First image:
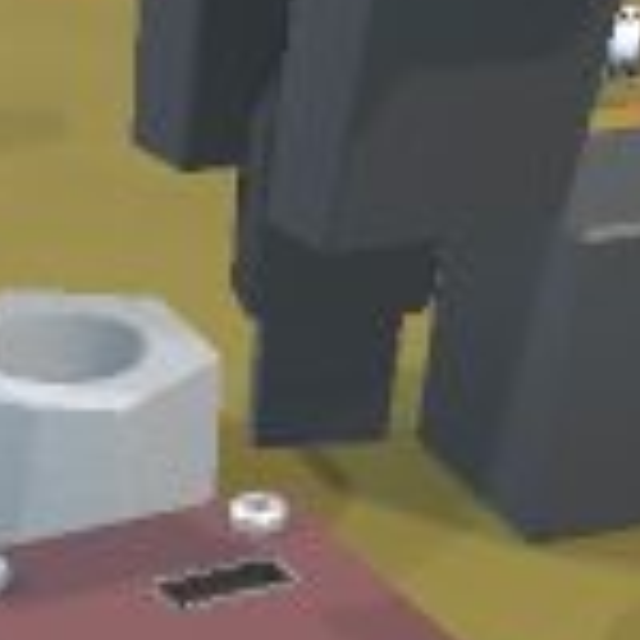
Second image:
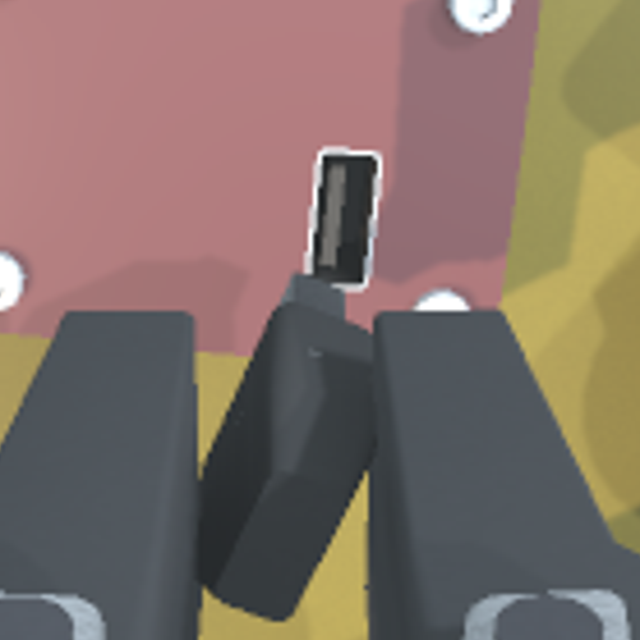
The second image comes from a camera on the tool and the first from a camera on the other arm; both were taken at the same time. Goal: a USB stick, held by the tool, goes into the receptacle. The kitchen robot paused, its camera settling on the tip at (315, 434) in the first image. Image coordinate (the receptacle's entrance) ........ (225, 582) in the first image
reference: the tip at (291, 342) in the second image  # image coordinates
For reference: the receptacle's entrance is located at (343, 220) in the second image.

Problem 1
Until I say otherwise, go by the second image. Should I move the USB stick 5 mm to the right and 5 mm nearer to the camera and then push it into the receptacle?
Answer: No. Turn the USB stick 17° anticlockwise, as seen from its tail end. Then make that move, and push it straight in.

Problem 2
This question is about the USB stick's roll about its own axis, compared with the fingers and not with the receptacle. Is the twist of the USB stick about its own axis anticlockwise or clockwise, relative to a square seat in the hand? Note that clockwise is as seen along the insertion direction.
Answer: clockwise

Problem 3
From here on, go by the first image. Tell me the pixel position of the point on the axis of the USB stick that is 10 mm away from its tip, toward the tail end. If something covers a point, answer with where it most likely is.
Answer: (327, 322)

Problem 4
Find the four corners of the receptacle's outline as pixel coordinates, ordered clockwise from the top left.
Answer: (154, 584), (270, 557), (296, 581), (178, 608)

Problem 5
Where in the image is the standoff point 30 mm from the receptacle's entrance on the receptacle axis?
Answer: (245, 256)

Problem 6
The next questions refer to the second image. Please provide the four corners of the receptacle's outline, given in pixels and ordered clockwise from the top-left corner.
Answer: (322, 152), (378, 156), (363, 286), (308, 282)

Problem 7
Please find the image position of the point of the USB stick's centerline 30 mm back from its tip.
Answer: (281, 527)

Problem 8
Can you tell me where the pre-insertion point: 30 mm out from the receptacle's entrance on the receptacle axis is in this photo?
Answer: (362, 354)

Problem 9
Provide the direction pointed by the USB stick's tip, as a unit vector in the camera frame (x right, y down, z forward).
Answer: [0.05, -0.19, 0.98]

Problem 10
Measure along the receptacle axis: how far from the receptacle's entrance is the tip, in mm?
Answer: 15 mm

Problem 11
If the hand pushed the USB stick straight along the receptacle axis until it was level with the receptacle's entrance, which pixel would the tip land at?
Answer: (289, 276)

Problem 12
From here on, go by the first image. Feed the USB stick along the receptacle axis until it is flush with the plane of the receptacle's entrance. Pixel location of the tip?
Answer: (301, 590)

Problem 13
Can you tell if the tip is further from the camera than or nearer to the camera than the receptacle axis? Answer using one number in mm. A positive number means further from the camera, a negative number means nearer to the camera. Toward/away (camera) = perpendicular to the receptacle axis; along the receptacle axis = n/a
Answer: -1

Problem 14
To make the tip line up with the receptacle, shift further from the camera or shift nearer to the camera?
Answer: further
